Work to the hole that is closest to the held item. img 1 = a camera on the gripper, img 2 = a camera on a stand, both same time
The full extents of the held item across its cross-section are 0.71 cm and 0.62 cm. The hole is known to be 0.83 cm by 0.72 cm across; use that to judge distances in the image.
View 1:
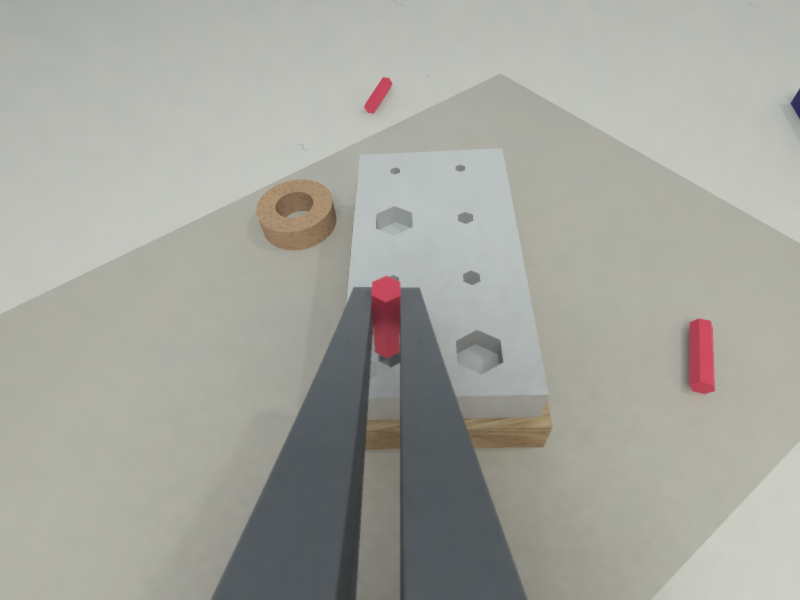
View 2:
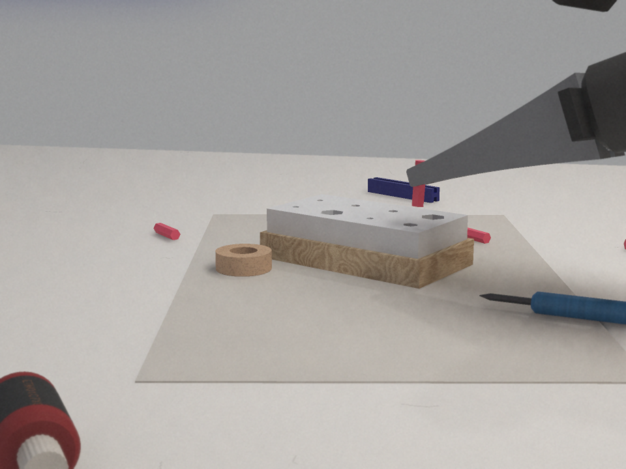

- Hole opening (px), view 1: [391, 353]
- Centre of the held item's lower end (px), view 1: [387, 345]
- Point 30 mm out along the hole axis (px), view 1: [381, 286]
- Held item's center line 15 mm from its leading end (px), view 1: [386, 312]
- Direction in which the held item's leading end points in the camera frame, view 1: [-0.01, 0.59, 0.80]
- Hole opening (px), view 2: [410, 224]
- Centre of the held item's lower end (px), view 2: [417, 206]
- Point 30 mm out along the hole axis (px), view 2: [412, 169]
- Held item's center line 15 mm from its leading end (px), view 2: [419, 178]
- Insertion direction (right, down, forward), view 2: [0.00, 0.97, 0.23]
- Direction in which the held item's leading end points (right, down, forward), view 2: [-0.06, 0.98, 0.19]
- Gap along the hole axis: 10.8 mm
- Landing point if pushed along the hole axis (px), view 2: [417, 225]
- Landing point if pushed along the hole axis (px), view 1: [390, 366]
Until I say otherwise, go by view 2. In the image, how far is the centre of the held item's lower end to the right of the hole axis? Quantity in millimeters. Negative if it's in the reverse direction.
+3.4
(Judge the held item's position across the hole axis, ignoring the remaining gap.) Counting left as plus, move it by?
3.4 mm
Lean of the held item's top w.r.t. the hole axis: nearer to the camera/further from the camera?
Further
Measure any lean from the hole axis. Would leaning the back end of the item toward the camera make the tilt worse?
No
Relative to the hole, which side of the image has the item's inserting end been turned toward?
Left
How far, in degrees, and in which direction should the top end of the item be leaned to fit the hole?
3° to the left
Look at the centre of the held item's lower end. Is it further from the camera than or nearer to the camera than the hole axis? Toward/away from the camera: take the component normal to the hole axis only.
Nearer
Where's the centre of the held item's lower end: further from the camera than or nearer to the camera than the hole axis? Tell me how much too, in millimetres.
2.3 mm nearer
